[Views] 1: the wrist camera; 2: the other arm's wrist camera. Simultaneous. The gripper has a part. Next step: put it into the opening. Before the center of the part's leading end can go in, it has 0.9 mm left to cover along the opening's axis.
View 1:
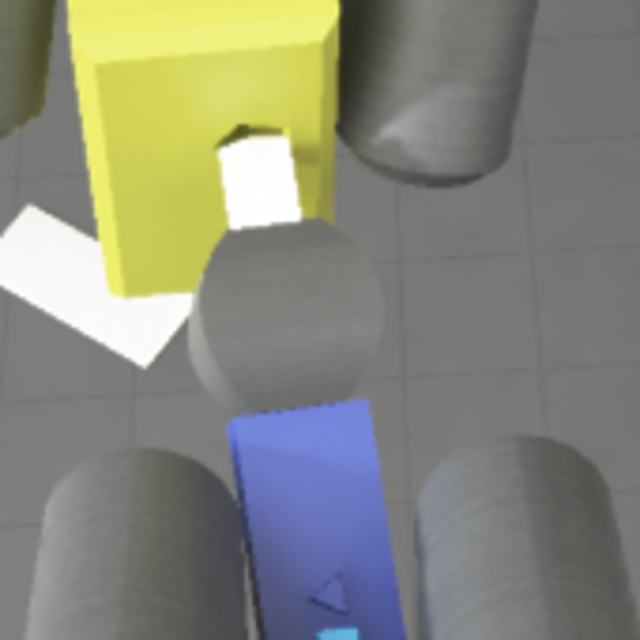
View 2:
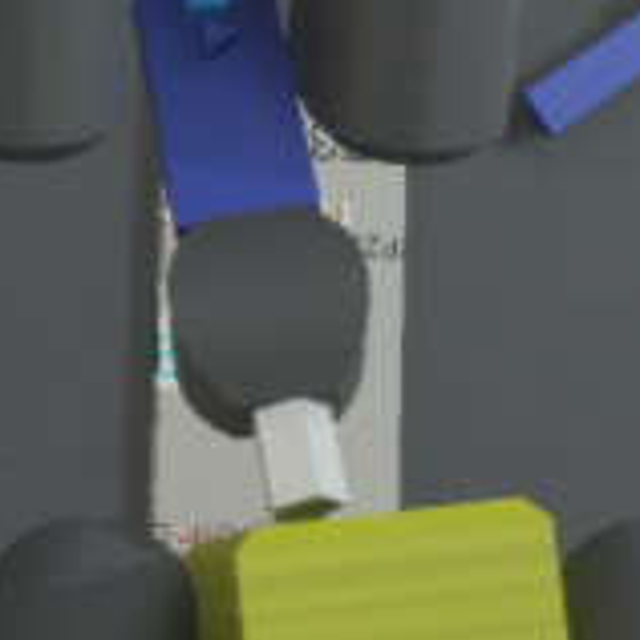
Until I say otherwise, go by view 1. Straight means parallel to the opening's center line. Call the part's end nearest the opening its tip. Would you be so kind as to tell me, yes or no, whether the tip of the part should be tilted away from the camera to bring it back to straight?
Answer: Yes
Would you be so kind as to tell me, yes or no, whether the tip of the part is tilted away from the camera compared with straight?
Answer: No
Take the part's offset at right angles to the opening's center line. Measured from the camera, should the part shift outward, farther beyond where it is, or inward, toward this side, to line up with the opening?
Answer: Outward
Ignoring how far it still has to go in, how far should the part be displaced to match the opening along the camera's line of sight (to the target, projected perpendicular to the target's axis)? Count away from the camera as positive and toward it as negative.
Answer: +1.4 mm
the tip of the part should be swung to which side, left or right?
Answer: right
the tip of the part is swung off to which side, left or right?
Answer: left
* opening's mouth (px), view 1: x=253, y=145
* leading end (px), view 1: x=255, y=145
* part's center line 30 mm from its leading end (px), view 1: x=321, y=576
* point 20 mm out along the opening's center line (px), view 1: x=284, y=401
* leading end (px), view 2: x=307, y=510
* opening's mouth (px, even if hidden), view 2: x=307, y=525
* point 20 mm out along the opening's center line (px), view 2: x=271, y=200
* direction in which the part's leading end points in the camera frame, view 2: [0.20, 0.87, -0.46]
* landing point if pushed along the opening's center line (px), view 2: x=309, y=524
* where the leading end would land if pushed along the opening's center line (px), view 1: x=254, y=134
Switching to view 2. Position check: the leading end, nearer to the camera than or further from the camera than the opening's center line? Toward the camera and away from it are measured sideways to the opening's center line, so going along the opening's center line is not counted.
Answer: nearer
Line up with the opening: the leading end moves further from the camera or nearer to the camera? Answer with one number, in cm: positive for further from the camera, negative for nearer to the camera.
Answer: 0.15
